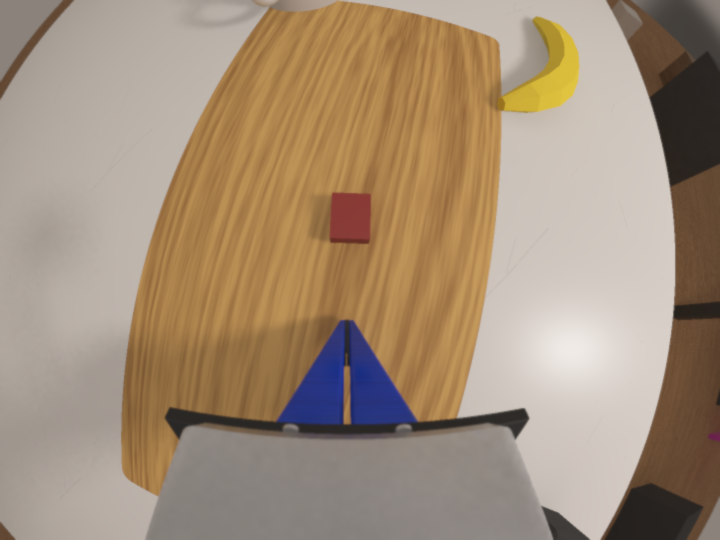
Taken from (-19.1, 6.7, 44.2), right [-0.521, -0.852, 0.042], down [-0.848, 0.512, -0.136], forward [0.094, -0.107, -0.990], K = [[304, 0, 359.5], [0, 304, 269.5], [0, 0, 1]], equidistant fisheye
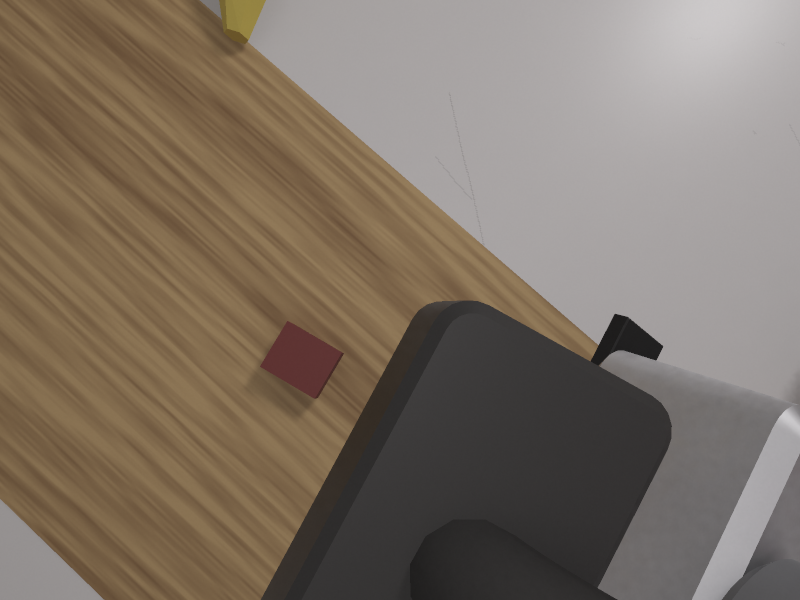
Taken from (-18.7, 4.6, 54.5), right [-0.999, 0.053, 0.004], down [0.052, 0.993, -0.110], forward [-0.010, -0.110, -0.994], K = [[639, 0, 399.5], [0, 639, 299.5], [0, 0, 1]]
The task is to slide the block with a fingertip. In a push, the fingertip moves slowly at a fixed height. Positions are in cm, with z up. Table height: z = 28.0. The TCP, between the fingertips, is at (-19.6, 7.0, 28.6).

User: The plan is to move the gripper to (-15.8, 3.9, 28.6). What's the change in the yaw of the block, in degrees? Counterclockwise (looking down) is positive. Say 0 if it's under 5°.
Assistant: 12

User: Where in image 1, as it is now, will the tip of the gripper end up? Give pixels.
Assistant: (359, 230)
